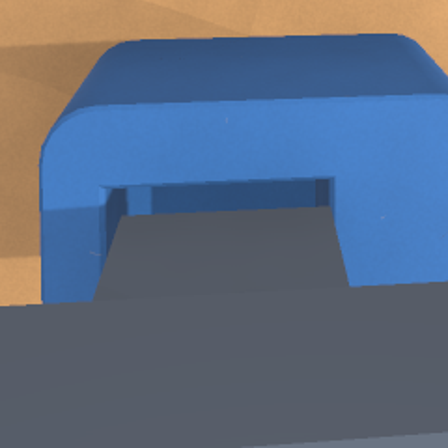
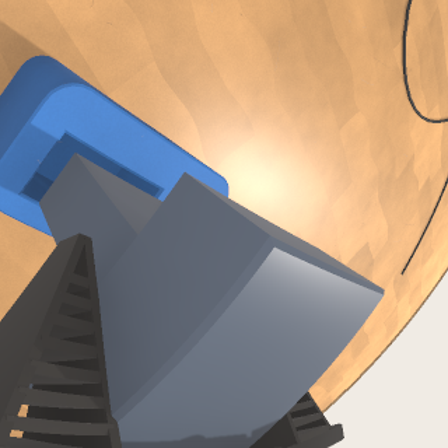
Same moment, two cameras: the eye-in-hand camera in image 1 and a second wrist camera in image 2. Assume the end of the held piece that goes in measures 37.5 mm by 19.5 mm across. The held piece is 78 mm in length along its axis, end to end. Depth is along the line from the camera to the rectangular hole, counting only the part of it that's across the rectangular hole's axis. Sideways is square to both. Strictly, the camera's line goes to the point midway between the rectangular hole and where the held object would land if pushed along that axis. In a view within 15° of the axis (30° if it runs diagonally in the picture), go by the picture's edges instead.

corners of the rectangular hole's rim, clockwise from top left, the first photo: [104, 191], [330, 181], [330, 303], [106, 317]
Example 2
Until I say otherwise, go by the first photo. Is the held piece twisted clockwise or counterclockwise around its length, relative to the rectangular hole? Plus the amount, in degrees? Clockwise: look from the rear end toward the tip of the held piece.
0°
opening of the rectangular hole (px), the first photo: [219, 248]
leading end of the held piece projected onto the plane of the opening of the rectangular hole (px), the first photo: [228, 249]
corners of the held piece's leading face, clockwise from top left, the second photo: [75, 152], [162, 201], [129, 245], [38, 202]
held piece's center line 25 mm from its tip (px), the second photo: [136, 246]
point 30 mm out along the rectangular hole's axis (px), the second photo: [132, 243]
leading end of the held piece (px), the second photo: [104, 203]
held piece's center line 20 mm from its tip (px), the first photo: [224, 332]
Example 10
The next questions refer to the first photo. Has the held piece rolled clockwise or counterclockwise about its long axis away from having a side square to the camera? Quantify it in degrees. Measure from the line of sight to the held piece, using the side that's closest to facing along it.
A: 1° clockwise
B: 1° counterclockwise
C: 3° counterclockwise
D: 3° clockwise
C
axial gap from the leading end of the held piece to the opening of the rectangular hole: 5.0 mm
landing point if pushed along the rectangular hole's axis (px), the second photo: [99, 196]
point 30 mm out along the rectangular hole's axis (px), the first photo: [213, 352]
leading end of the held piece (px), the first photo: [227, 263]
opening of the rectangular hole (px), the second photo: [95, 193]
